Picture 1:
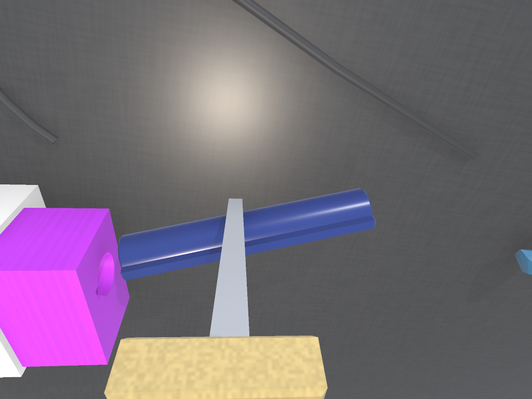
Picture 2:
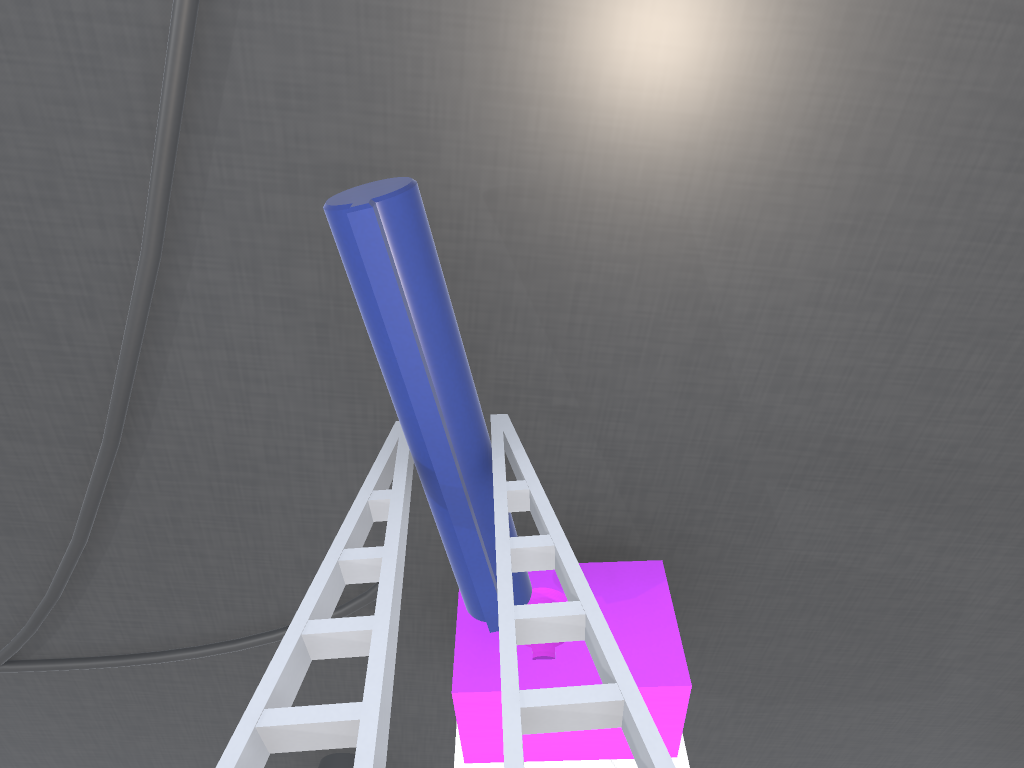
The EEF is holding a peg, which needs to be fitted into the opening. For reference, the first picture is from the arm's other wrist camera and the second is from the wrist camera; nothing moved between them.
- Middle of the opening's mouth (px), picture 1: (106, 274)
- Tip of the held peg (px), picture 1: (125, 256)
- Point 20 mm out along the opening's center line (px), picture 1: (154, 274)
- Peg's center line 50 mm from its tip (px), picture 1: (245, 231)
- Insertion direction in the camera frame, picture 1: [-1.00, -0.01, -0.09]
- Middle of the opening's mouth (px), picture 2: (542, 617)
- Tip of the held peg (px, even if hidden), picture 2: (498, 596)
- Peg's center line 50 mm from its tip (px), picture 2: (446, 434)
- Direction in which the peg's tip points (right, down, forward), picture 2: [0.22, 0.85, 0.47]
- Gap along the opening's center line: 9.5 mm
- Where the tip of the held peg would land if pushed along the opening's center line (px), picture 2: (501, 619)
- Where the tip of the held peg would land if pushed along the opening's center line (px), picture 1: (101, 256)
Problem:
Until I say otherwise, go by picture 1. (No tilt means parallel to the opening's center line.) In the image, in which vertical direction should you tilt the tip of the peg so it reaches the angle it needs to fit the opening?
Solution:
Up
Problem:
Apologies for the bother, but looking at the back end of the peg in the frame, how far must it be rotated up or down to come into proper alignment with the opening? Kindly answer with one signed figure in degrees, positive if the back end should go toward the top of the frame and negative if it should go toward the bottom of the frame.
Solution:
-12°
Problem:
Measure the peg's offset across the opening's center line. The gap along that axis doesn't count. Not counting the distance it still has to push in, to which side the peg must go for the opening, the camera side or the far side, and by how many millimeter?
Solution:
To the far side, 7.7 mm.
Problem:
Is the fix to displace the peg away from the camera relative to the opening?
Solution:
Yes
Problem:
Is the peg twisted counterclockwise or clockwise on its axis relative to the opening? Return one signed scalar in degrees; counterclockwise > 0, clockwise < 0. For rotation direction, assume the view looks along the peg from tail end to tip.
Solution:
+3
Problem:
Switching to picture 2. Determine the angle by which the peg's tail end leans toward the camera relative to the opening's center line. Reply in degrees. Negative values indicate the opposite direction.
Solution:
-7
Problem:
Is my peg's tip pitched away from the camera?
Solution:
No.
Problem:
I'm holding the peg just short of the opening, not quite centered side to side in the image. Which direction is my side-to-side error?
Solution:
Leftward.
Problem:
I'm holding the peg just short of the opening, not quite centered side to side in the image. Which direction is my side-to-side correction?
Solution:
Rightward.
